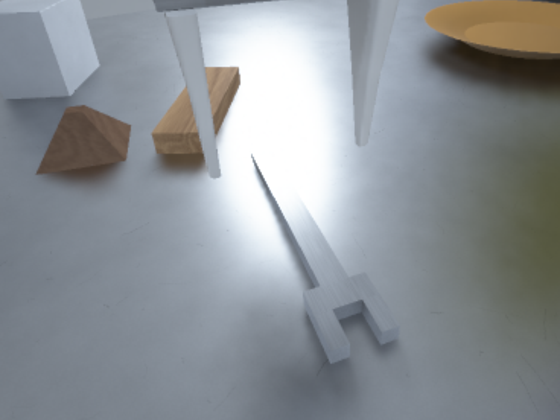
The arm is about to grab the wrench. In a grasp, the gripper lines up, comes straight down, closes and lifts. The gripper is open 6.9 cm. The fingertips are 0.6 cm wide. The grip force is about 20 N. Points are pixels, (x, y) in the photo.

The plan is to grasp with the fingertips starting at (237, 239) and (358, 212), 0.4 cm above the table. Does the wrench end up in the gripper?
Yes.
